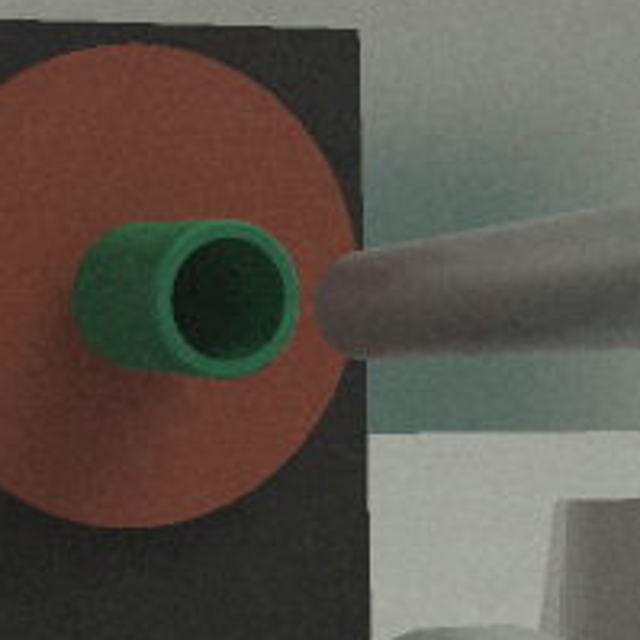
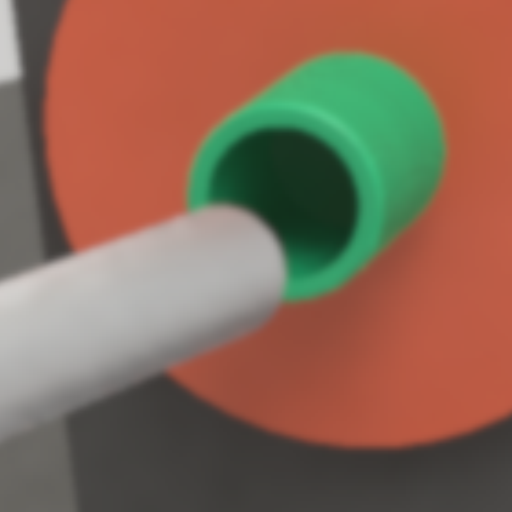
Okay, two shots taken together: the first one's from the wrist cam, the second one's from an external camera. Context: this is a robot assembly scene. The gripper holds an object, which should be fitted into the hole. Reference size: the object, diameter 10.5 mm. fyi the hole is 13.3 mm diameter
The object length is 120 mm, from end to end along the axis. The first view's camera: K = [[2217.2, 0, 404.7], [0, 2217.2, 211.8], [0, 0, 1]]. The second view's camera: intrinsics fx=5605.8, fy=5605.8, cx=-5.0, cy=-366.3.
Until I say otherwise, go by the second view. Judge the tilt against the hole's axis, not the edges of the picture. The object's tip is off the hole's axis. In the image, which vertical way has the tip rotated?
Down

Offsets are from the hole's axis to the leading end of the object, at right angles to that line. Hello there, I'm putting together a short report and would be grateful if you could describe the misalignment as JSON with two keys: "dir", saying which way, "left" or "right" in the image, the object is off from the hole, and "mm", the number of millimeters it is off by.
{"dir": "right", "mm": 2.0}

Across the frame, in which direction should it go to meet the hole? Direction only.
left

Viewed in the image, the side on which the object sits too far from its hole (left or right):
Right

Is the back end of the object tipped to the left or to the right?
left

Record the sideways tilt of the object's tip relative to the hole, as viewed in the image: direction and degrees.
Right, 8°
